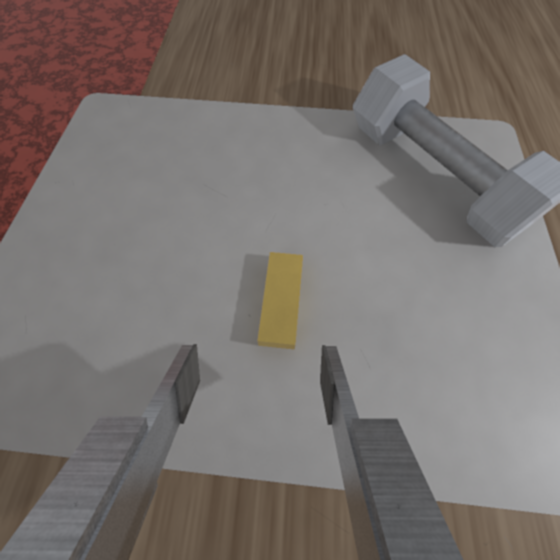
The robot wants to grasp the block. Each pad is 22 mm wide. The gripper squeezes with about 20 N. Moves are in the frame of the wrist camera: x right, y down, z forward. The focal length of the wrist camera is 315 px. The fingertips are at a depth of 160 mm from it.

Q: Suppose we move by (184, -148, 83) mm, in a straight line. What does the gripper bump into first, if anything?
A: The dumbbell

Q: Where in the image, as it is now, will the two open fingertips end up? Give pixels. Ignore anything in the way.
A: (465, 143) and (546, 143)

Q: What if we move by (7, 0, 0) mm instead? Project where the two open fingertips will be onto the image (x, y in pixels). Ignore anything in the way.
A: (213, 362) and (334, 363)

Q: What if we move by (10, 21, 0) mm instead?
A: (219, 404) and (341, 405)

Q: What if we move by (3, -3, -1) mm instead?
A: (203, 356) and (325, 357)
